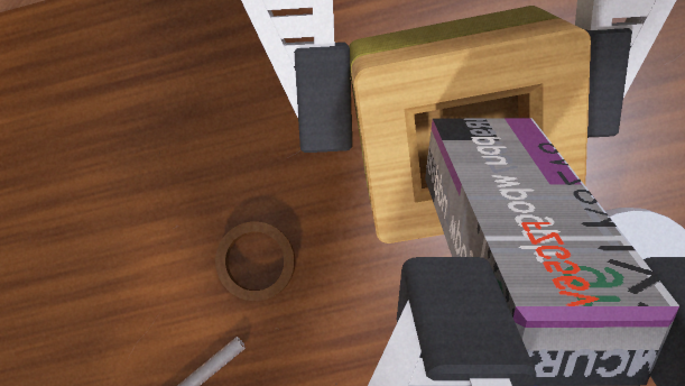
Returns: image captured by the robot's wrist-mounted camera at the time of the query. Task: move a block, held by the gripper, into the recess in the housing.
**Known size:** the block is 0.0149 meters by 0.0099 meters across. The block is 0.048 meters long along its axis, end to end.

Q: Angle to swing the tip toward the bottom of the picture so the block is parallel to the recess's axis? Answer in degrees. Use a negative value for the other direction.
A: 4
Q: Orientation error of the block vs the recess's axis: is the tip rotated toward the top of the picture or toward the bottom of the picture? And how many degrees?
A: Up, 4 degrees
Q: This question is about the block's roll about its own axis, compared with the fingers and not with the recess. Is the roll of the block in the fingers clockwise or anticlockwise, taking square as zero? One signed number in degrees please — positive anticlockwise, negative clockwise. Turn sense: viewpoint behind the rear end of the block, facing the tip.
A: 0
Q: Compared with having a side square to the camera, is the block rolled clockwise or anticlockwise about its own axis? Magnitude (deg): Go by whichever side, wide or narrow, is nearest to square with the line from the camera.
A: Clockwise, 34 degrees
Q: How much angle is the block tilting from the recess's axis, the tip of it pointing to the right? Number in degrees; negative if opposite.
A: -1
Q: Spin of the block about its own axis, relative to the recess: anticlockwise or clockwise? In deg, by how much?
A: Clockwise, 11 degrees
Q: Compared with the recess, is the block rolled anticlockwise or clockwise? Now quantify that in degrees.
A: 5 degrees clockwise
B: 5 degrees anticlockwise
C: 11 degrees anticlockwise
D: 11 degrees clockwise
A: D
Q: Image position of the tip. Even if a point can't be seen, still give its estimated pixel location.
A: (475, 147)
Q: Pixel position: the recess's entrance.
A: (475, 146)
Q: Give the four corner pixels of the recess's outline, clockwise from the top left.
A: (415, 116), (532, 95), (533, 173), (423, 192)
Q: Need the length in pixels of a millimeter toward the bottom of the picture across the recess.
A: 6.3
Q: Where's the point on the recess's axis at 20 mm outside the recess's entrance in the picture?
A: (509, 197)
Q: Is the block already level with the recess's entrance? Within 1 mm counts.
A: Yes
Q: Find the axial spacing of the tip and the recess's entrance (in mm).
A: 0.5 mm
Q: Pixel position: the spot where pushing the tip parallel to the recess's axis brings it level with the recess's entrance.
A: (475, 146)
